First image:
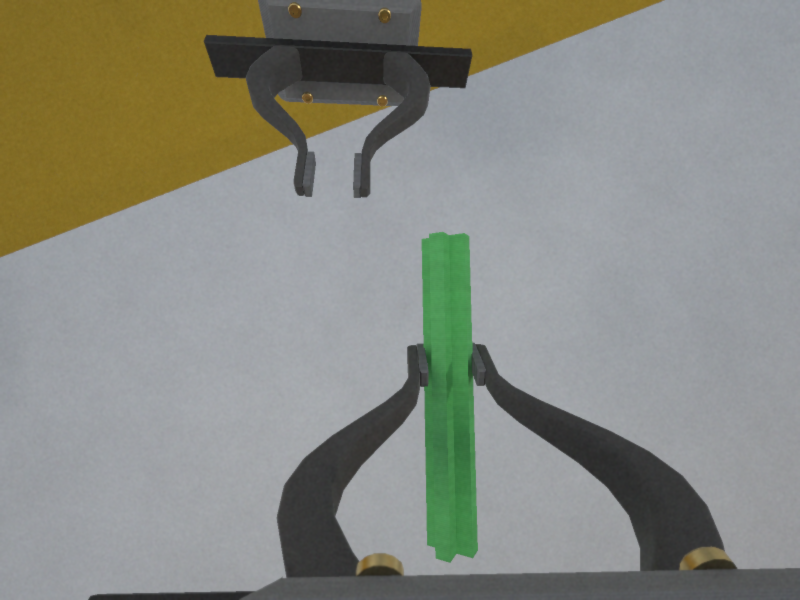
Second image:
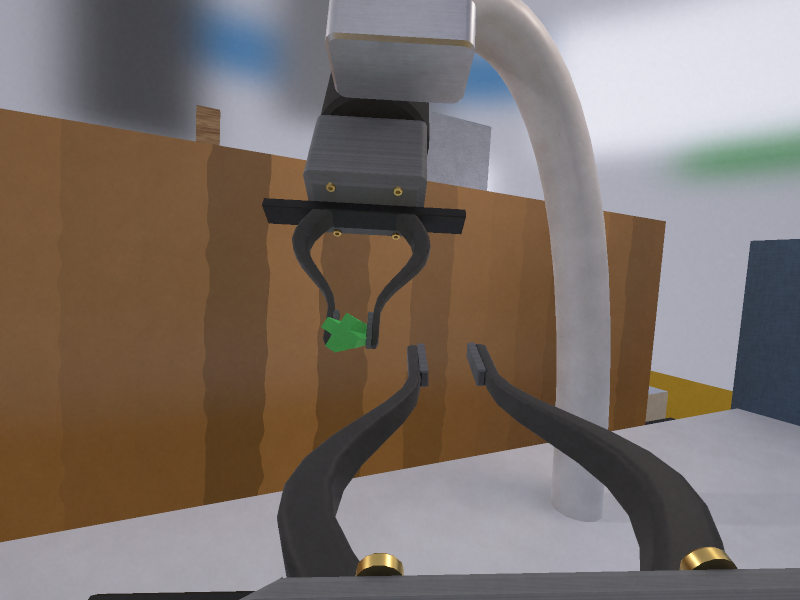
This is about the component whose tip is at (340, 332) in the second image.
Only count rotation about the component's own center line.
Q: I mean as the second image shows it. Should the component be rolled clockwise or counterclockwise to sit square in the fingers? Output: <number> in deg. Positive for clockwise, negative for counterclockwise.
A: -29.5

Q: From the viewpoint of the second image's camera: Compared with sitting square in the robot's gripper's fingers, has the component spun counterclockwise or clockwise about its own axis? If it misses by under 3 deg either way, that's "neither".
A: Clockwise
